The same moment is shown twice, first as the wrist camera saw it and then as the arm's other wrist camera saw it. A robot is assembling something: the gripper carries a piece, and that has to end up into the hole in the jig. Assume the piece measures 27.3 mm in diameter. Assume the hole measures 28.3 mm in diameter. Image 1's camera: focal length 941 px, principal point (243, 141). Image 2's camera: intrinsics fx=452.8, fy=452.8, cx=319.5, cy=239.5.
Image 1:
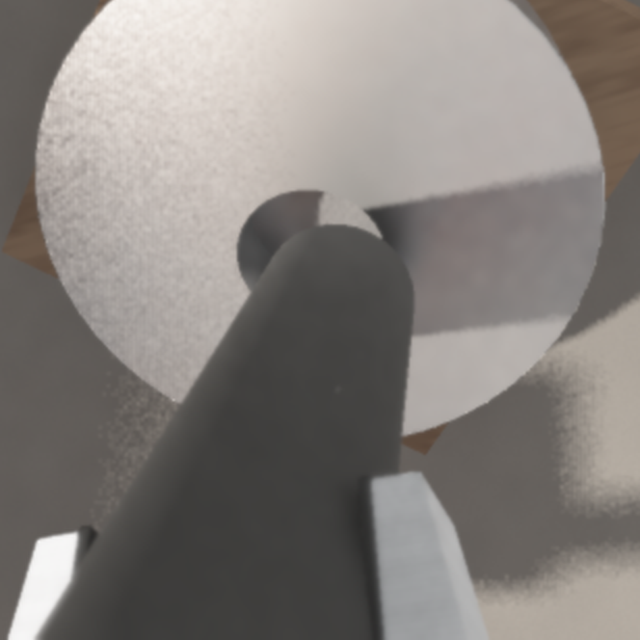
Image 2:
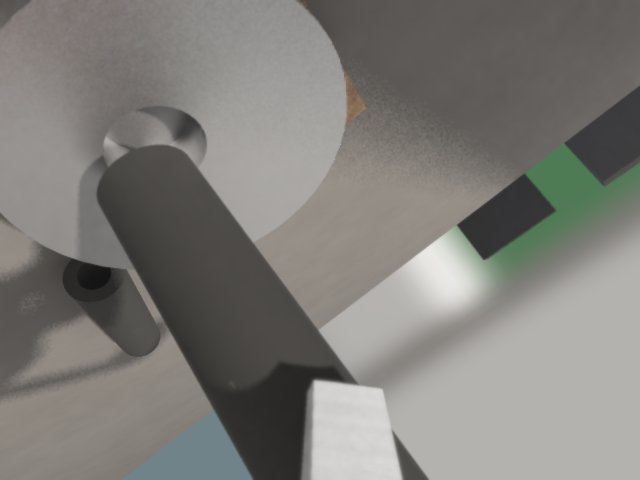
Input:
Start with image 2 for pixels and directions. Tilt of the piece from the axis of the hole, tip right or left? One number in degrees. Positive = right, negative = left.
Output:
-11.8
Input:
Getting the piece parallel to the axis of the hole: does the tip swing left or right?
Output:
Right
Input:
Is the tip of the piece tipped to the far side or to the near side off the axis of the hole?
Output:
Near side
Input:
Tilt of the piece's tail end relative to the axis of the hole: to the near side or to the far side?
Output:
Far side
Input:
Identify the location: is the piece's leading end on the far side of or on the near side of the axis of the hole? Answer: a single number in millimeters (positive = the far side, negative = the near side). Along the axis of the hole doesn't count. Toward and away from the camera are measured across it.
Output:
4
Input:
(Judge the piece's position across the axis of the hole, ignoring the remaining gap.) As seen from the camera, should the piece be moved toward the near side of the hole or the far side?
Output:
near
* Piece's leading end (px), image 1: (337, 297)
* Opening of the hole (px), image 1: (310, 258)
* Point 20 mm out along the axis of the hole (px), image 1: (299, 315)
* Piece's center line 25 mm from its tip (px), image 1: (319, 350)
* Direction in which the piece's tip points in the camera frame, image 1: [0.21, -0.16, 0.96]
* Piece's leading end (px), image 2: (148, 185)
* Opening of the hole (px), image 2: (157, 149)
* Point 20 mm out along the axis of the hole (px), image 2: (173, 196)
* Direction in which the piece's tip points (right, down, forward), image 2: [-0.58, -0.69, 0.43]
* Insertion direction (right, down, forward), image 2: [-0.41, -0.72, 0.56]
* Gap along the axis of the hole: 9 mm
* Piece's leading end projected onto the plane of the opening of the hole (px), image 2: (142, 163)
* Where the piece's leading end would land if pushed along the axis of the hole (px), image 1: (341, 271)
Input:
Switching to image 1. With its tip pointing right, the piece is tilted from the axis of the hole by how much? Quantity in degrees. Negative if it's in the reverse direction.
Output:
4.3
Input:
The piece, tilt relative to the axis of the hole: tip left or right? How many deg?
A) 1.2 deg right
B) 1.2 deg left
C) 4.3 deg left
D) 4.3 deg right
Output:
D
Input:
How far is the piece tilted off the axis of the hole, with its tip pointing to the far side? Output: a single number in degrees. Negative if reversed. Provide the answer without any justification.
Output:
11.8
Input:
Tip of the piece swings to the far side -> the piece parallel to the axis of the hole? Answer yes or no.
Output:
No
